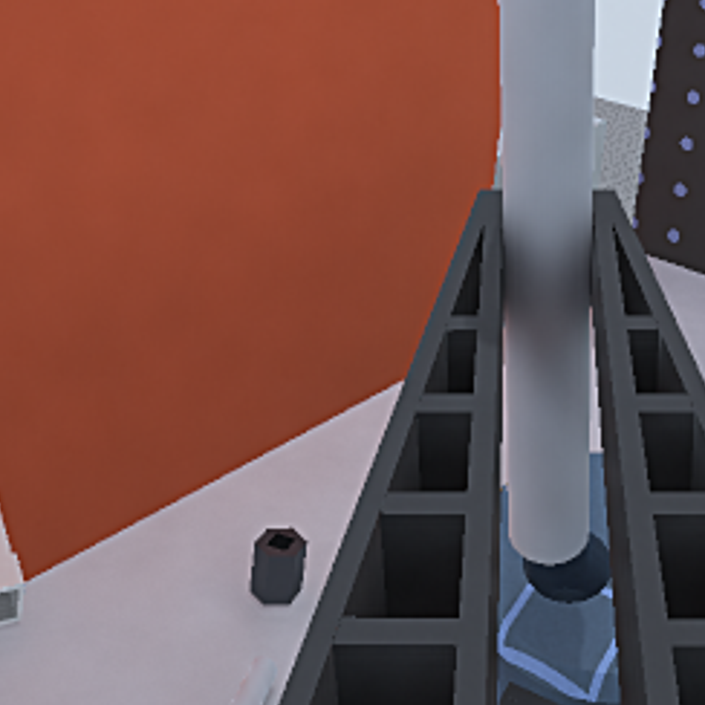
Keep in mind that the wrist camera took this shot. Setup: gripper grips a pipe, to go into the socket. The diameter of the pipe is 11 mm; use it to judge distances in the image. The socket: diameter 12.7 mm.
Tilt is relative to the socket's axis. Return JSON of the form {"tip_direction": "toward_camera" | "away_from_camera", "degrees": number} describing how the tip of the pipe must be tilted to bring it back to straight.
{"tip_direction": "away_from_camera", "degrees": 2}
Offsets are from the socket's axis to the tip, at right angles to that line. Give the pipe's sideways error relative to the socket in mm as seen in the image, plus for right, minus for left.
-2.7 mm
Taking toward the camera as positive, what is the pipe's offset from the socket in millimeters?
3.3 mm
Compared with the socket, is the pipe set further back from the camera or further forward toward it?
Further forward
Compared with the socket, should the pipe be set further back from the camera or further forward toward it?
Further back
